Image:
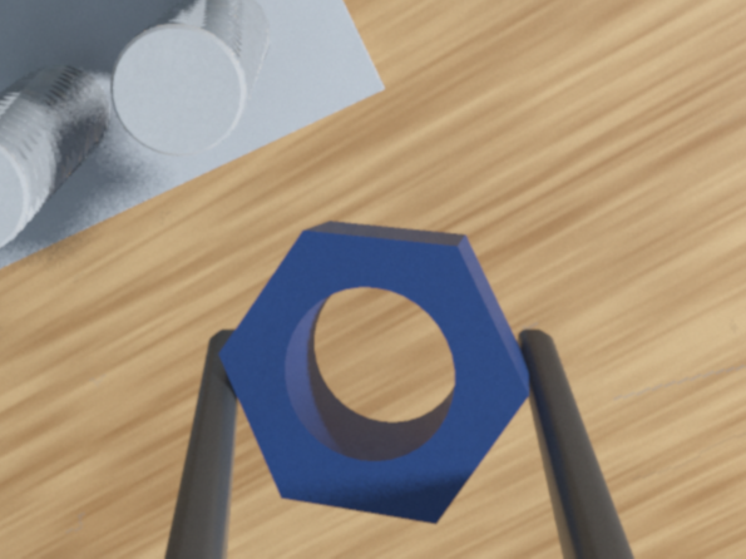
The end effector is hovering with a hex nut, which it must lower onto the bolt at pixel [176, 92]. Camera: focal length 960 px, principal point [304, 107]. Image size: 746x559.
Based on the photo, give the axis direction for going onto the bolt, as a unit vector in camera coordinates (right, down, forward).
[0.03, -0.23, 0.97]

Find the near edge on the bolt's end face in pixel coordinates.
[185, 29]

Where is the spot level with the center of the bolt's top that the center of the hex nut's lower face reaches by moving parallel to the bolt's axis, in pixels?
[383, 305]

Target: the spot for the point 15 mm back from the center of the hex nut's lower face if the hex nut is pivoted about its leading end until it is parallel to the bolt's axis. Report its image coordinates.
[394, 404]

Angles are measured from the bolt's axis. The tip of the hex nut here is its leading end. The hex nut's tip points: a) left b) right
b

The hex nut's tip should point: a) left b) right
a

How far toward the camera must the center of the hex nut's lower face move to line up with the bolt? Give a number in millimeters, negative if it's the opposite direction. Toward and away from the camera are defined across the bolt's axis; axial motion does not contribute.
26.9

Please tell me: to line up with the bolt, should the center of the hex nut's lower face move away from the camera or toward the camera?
Toward

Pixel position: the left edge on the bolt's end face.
[113, 81]

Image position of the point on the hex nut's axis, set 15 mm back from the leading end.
[370, 370]

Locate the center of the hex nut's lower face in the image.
[387, 345]

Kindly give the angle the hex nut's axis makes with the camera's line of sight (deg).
13.6°

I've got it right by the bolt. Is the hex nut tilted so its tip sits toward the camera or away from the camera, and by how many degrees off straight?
Tip away from the camera, 13.7°

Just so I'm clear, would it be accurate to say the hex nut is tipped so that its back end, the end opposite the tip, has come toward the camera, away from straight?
Yes

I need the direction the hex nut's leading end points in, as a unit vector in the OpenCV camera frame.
[0.22, 0.05, 0.97]

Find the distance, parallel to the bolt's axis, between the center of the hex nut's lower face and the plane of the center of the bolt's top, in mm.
12.7 mm
